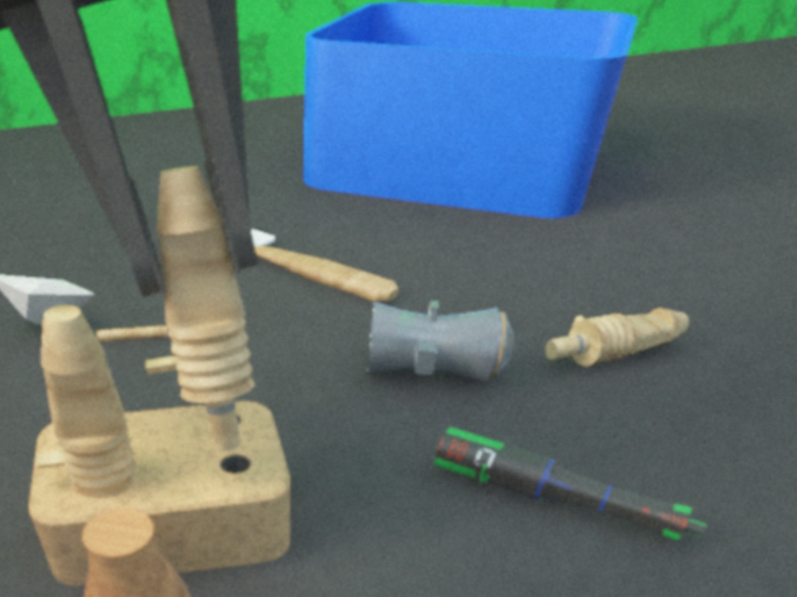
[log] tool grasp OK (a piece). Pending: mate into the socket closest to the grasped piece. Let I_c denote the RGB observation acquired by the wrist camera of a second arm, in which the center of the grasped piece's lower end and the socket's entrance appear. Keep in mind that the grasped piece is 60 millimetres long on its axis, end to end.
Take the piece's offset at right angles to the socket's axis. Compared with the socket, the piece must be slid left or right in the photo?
Right

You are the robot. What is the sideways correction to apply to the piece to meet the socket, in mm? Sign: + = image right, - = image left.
+1.7 mm

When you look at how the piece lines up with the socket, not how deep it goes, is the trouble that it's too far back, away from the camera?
No

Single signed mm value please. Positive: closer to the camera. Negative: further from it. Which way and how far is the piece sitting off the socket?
7.0

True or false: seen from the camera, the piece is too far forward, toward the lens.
True

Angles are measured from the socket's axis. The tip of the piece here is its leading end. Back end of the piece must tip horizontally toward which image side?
Right

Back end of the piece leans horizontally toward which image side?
Left

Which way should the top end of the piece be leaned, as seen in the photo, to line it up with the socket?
Right

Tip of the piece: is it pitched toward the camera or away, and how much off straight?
Toward, 12°
